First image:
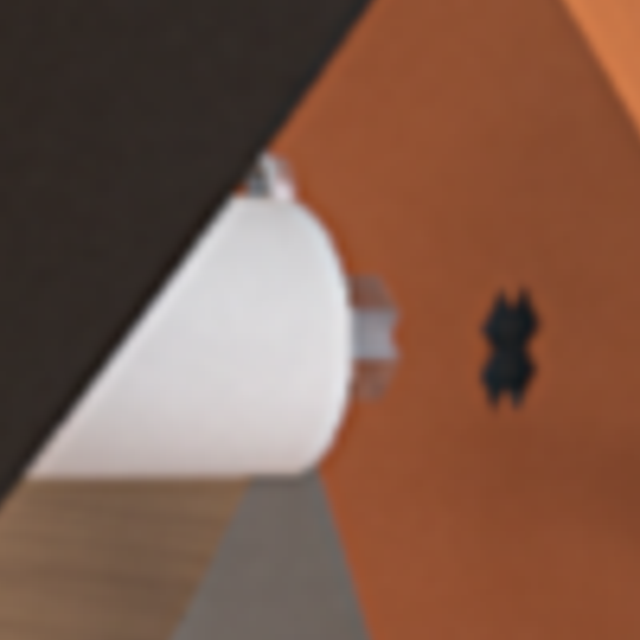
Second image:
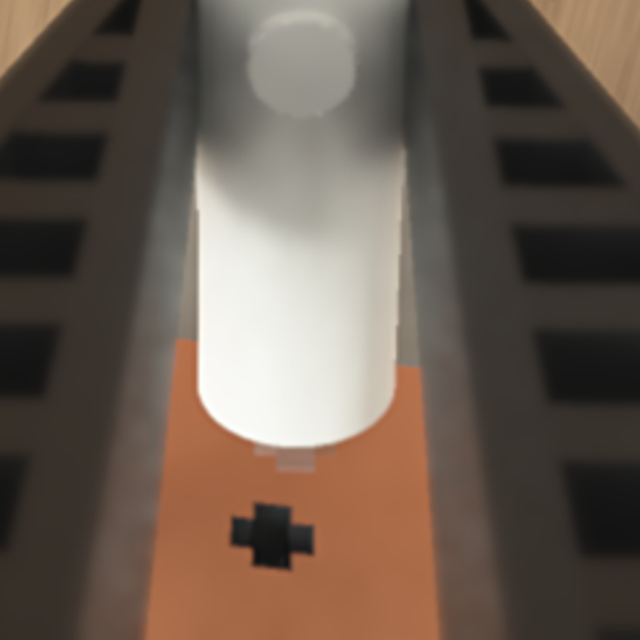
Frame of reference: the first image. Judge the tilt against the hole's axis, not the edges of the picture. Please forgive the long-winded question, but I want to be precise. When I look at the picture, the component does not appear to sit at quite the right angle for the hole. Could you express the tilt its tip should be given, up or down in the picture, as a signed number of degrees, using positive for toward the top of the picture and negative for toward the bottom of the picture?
-5°

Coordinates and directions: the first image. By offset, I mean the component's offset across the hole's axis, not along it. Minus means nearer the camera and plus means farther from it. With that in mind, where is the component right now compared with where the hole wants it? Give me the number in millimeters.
+1.0 mm

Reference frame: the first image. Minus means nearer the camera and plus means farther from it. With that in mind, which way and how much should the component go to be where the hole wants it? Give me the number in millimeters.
-1.0 mm

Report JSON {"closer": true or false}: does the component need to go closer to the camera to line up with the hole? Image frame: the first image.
{"closer": true}

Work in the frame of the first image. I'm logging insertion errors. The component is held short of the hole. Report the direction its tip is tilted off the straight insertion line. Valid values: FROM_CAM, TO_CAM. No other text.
FROM_CAM

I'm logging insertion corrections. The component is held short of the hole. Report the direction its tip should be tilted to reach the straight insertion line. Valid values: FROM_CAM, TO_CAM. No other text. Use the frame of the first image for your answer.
TO_CAM

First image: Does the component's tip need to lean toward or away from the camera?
It needs to lean toward the camera.
